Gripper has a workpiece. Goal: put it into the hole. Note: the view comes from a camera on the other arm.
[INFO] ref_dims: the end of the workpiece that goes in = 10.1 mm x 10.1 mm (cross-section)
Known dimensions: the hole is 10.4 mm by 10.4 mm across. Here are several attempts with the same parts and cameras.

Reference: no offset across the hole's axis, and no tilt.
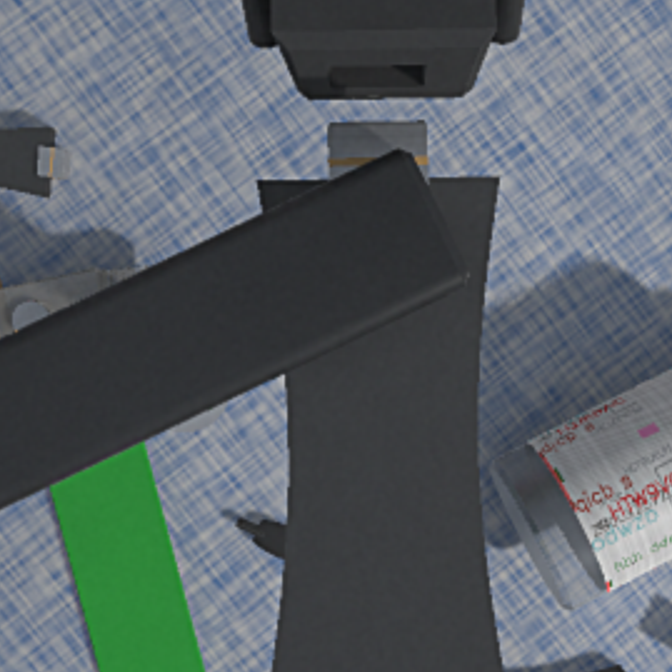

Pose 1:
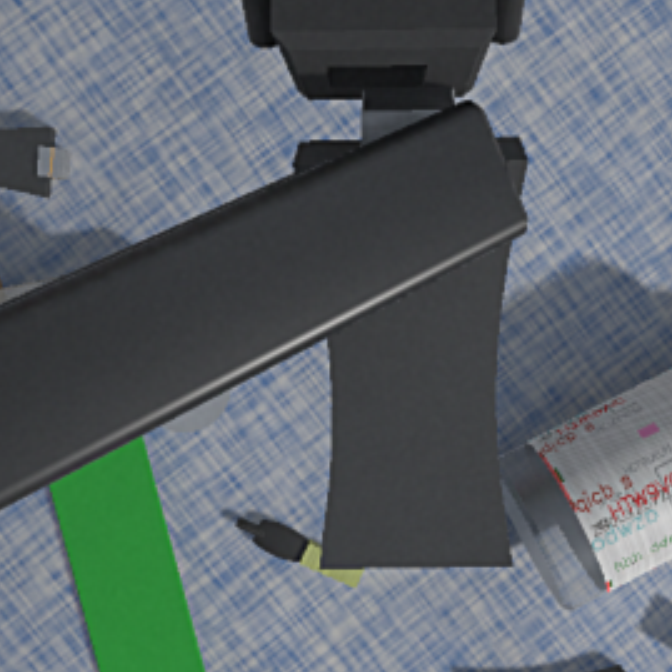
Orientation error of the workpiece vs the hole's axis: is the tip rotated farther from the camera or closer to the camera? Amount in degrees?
26 degrees closer

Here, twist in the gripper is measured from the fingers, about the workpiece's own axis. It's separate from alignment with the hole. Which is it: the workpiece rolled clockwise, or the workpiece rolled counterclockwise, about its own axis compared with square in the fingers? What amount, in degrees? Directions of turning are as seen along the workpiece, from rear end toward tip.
27 degrees counterclockwise

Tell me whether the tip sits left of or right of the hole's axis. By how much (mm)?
3.4 mm right

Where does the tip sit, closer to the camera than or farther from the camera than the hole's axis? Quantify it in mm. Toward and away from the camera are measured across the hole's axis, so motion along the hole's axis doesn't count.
0.4 mm farther

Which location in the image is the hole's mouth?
x=376, y=77

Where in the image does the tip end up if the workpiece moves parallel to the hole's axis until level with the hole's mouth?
x=408, y=77

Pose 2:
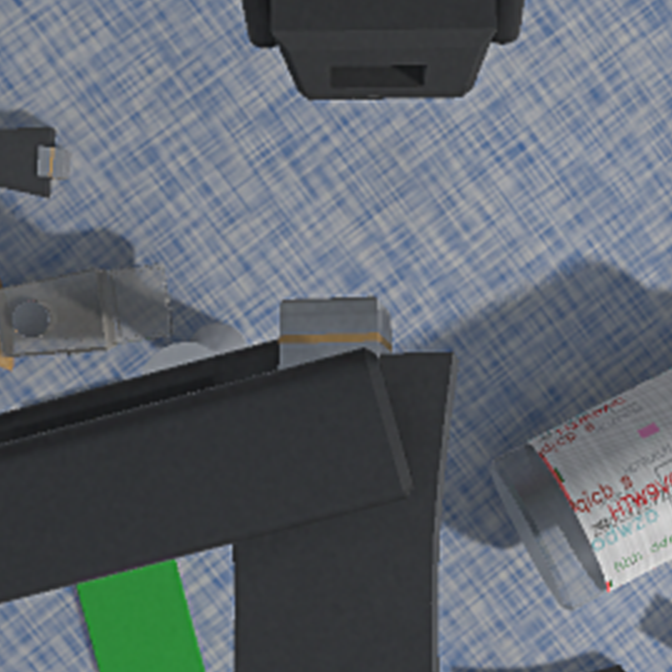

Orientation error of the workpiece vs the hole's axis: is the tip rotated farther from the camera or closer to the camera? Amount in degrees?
9 degrees farther

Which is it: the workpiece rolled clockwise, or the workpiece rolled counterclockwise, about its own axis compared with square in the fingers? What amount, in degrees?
7 degrees counterclockwise

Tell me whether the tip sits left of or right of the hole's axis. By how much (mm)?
4.6 mm left

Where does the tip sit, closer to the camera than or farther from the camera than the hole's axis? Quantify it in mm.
0.3 mm farther

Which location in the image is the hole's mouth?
x=376, y=77

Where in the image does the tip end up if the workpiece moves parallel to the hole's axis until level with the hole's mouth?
x=333, y=78

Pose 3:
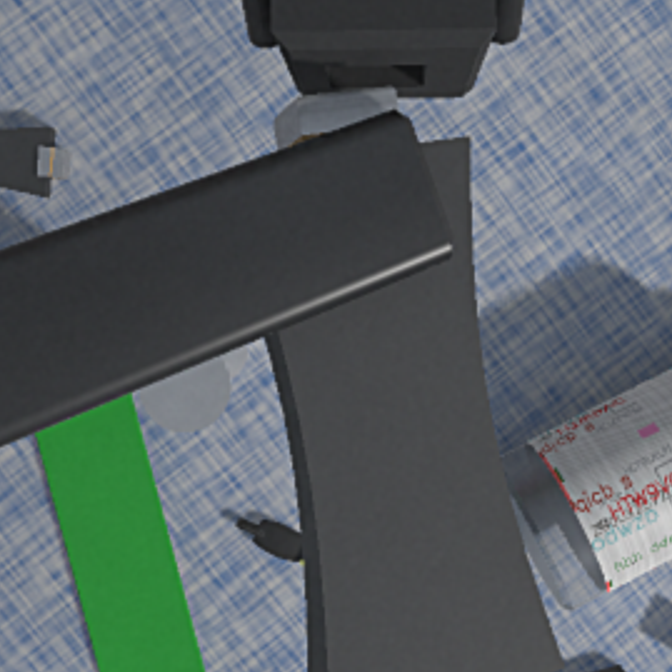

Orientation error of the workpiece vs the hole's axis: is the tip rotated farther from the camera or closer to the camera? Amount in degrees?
1 degree closer

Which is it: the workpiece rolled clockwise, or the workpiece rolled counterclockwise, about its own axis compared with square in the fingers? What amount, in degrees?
0 degrees

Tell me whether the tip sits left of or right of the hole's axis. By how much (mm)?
4.8 mm left

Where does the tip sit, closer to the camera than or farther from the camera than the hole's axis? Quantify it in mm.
5.9 mm closer

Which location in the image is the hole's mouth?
x=376, y=77

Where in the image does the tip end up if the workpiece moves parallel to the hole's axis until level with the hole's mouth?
x=330, y=64

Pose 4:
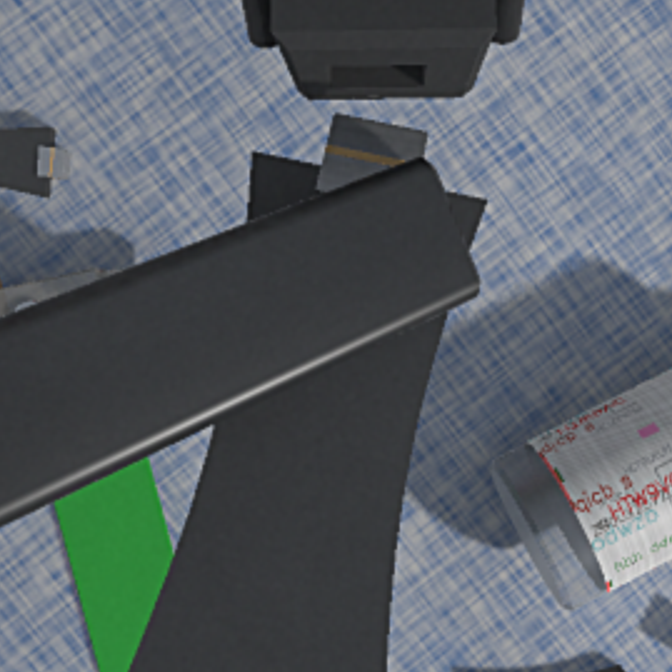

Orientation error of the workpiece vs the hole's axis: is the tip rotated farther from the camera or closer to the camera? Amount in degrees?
12 degrees farther

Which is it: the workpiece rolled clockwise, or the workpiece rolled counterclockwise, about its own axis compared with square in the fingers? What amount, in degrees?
25 degrees counterclockwise

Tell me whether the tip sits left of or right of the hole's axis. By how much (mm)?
0.2 mm right

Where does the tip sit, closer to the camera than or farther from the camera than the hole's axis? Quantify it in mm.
2.1 mm farther

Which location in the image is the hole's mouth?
x=376, y=77

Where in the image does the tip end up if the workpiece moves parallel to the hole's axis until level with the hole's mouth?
x=378, y=81

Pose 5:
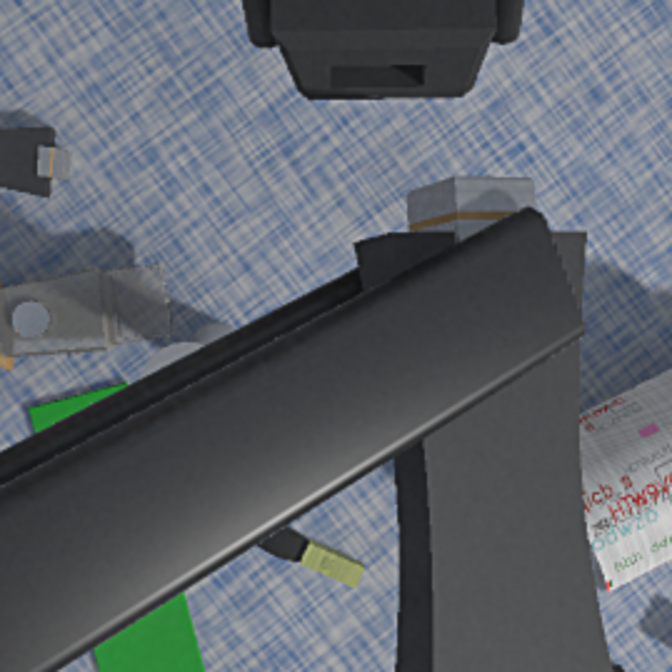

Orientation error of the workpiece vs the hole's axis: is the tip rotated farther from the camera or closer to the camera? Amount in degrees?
3 degrees farther

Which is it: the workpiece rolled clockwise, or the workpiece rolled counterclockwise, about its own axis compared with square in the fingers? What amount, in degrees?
0 degrees

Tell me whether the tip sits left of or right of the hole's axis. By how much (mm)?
9.7 mm right

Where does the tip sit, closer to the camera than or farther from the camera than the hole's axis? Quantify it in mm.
3.2 mm farther

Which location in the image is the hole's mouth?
x=376, y=77

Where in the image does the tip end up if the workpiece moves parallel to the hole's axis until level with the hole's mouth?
x=466, y=81

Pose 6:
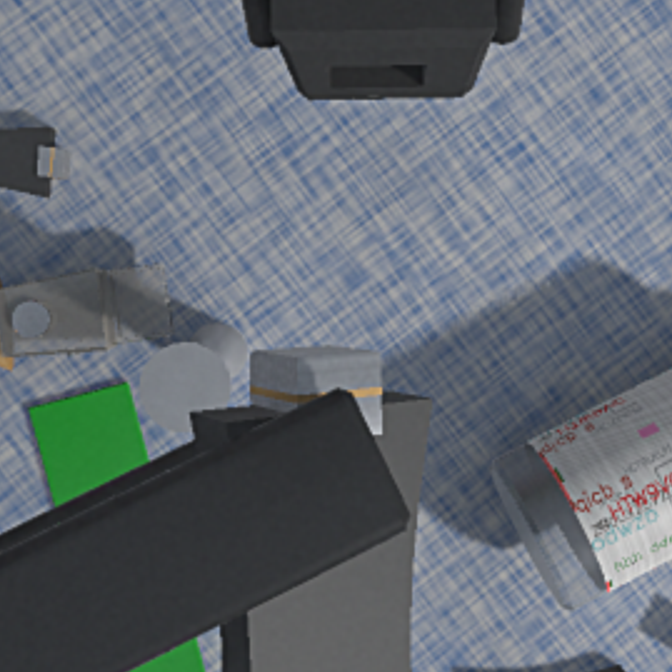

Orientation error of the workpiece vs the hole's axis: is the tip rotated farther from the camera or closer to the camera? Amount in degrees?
3 degrees closer

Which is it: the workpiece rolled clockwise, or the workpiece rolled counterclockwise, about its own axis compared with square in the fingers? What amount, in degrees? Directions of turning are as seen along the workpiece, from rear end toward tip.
29 degrees clockwise

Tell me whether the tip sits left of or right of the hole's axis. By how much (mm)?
7.1 mm left

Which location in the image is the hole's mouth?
x=376, y=77

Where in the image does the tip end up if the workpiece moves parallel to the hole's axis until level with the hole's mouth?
x=309, y=78

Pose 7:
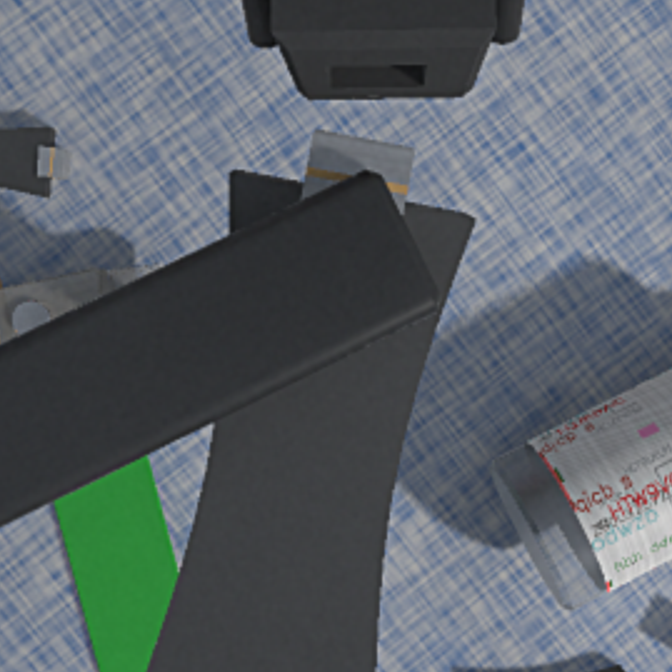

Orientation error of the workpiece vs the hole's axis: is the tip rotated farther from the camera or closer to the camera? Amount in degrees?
9 degrees closer

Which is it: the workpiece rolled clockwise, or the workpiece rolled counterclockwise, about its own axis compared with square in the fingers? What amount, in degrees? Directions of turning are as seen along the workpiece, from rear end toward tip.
1 degree clockwise

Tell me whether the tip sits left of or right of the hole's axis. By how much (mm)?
1.5 mm left

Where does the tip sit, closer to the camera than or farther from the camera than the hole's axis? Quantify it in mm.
4.3 mm closer

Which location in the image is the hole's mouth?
x=376, y=77

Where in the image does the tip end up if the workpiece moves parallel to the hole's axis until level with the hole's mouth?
x=362, y=68
